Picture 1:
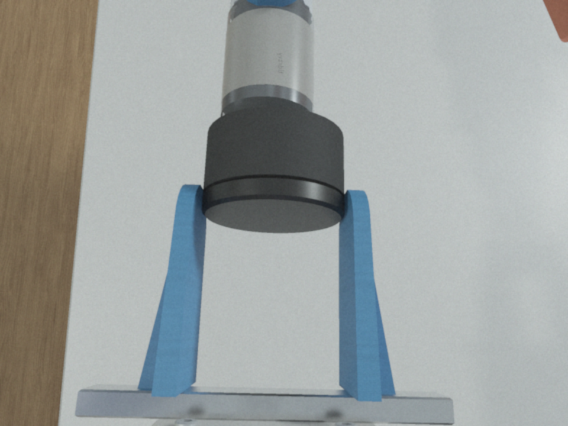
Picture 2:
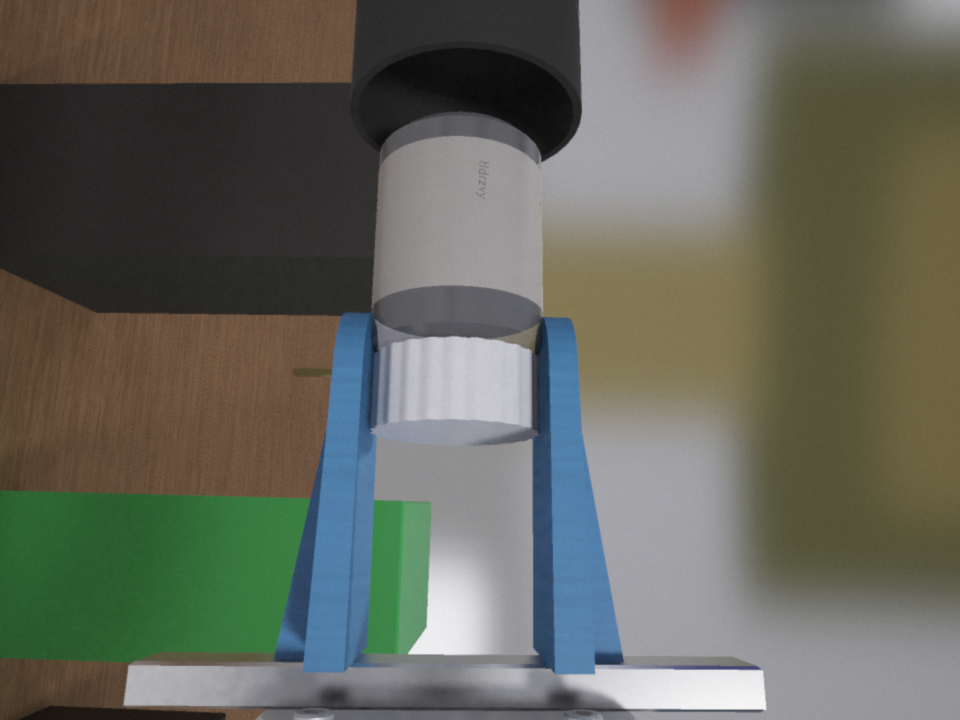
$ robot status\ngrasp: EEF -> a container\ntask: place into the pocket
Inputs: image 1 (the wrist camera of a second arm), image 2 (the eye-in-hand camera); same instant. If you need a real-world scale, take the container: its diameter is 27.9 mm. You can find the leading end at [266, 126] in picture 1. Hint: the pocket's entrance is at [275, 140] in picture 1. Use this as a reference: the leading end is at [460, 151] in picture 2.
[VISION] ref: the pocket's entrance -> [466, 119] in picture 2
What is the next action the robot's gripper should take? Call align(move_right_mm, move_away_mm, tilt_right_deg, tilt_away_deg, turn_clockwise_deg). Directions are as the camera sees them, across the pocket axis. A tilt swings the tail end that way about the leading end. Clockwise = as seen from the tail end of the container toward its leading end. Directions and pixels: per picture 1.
align(2.8, -0.8, 0, 0, 0)
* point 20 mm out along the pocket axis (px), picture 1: [277, 80]
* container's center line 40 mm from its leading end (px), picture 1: [271, 13]
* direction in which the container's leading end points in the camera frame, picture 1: [-0.03, 0.97, -0.26]
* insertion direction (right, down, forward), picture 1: [-0.03, 0.97, -0.26]
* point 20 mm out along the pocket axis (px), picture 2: [464, 225]
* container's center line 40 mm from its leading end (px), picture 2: [456, 373]
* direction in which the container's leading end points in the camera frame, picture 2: [0.01, -0.97, 0.26]
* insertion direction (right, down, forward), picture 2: [0.01, -0.97, 0.26]
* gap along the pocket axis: 4.6 mm
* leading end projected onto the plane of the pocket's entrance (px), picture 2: [461, 128]
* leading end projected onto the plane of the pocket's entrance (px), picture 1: [266, 140]
